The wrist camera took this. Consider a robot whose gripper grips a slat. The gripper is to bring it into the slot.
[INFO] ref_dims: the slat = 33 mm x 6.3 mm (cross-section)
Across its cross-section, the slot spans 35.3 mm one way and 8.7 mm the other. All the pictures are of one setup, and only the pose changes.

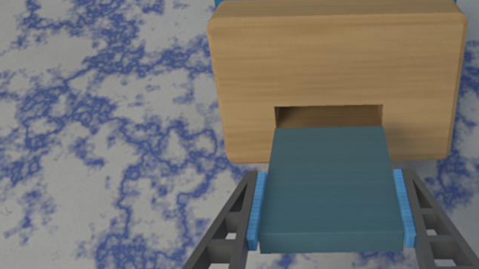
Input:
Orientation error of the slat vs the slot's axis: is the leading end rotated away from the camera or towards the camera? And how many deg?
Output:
0 deg

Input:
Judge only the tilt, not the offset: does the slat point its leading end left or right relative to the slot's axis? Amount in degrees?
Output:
0 deg

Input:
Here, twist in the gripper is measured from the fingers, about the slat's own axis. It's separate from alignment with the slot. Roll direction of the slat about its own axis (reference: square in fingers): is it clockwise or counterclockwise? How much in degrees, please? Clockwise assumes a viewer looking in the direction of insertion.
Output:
0 deg

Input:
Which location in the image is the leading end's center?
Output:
(329, 135)

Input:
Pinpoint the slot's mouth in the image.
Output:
(328, 117)

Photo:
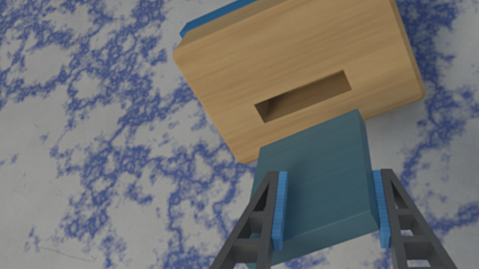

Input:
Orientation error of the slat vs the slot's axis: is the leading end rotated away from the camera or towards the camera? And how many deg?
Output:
0 deg

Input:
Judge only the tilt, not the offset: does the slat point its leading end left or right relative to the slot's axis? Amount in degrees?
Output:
0 deg

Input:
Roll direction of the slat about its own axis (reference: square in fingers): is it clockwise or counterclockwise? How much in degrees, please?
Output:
Counterclockwise, 23 deg

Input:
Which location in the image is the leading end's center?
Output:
(312, 135)

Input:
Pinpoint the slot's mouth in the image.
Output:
(302, 97)

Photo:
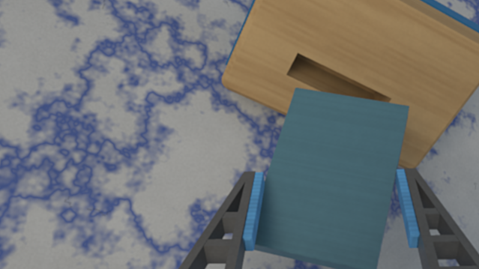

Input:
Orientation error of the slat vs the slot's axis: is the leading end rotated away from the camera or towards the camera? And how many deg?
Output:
Towards, 30 deg

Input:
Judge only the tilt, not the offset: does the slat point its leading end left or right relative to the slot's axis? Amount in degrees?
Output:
Right, 17 deg

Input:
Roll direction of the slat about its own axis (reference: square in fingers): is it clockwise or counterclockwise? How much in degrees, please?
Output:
Counterclockwise, 4 deg

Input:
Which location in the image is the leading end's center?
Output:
(351, 102)

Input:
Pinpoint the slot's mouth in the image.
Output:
(339, 86)

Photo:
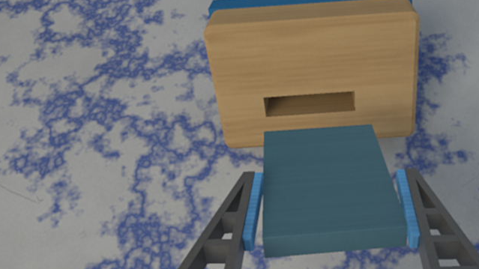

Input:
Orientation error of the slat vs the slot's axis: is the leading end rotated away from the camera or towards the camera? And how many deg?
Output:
0 deg

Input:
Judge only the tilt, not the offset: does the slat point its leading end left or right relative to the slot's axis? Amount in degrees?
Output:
Left, 3 deg

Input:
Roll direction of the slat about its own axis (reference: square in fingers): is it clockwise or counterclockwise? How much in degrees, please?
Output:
0 deg

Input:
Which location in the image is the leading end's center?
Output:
(318, 136)

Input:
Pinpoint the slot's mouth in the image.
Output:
(309, 104)

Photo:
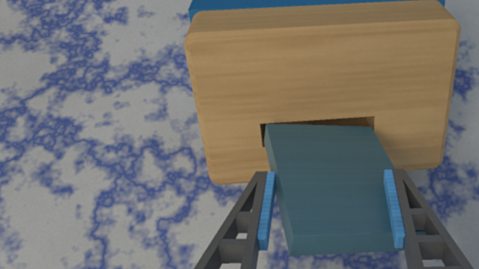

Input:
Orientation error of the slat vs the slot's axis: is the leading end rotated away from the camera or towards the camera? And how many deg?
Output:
Towards, 2 deg

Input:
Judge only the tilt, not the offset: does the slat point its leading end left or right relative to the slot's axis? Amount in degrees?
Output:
Left, 7 deg

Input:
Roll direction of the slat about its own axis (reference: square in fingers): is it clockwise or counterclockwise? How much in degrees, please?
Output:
Clockwise, 11 deg

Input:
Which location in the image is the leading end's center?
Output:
(318, 133)

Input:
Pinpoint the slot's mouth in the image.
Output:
(318, 131)

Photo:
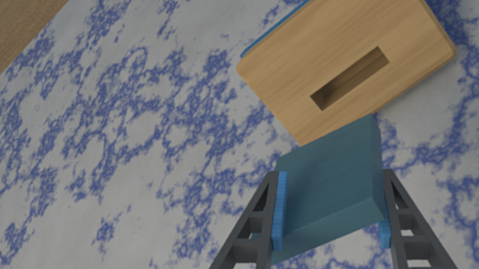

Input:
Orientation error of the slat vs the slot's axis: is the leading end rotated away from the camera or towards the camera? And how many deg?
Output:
Towards, 1 deg

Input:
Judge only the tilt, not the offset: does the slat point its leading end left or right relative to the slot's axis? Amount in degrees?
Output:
Right, 2 deg

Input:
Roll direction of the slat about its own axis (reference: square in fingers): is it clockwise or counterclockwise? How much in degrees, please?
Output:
Counterclockwise, 28 deg

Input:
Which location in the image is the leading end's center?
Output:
(328, 143)

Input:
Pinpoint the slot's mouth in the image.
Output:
(348, 79)
